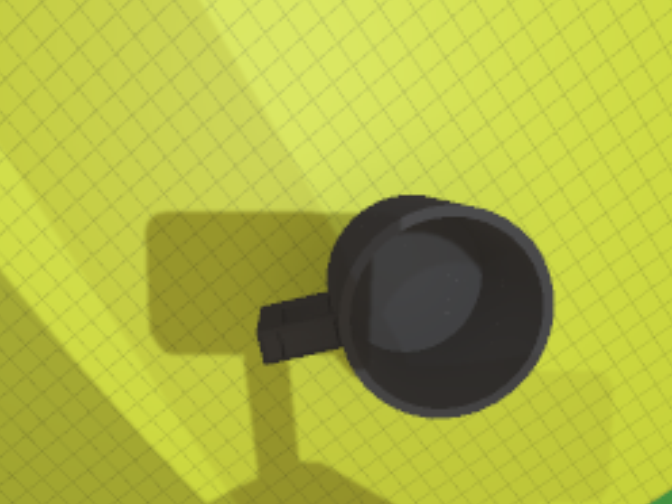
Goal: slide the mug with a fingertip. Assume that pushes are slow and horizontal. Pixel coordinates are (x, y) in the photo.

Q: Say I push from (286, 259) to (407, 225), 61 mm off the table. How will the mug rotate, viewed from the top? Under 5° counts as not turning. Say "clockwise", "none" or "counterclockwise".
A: clockwise
